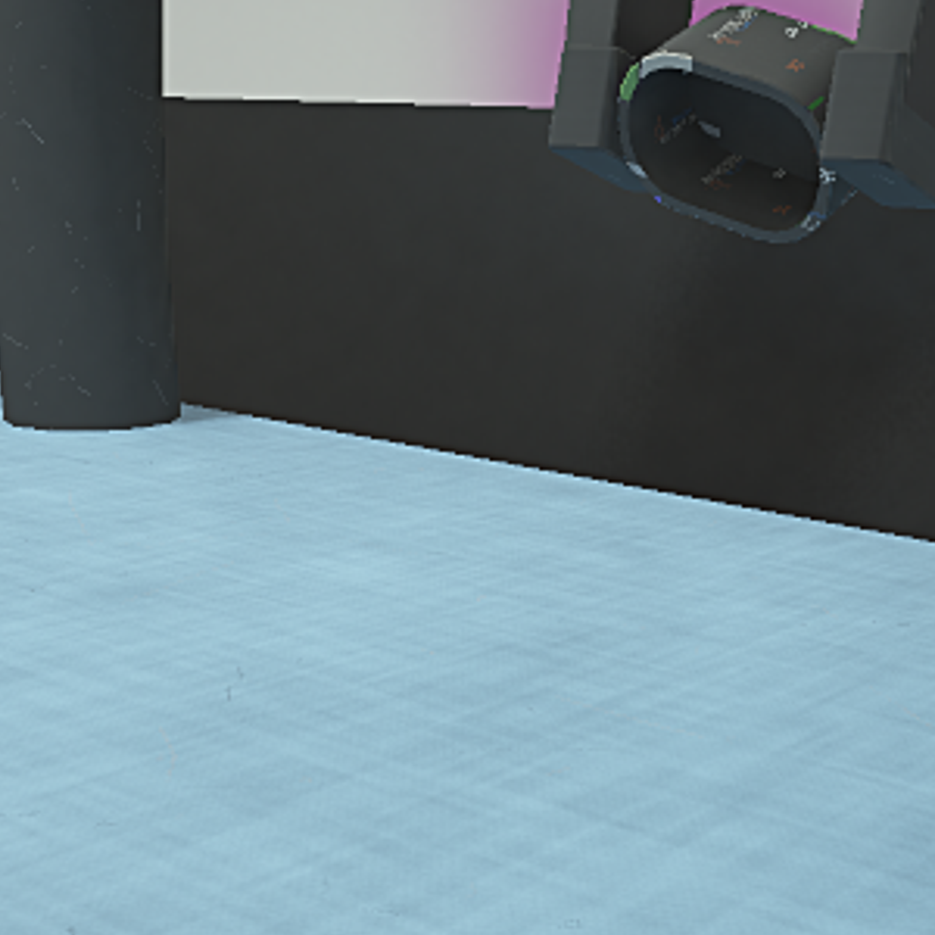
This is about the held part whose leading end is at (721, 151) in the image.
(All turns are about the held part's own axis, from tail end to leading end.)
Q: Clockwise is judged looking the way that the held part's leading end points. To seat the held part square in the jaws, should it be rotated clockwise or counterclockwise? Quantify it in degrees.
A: clockwise, 15°

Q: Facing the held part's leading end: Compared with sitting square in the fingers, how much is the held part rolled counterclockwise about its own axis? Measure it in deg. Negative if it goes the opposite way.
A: -15
